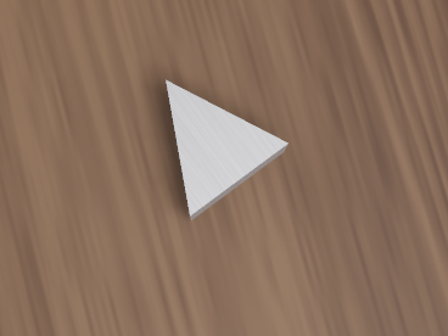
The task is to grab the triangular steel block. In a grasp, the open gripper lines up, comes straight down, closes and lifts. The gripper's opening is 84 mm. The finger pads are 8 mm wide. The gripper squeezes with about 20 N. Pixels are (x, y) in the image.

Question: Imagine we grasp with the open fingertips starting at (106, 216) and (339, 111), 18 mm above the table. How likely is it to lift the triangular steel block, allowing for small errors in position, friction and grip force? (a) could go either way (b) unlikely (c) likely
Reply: c
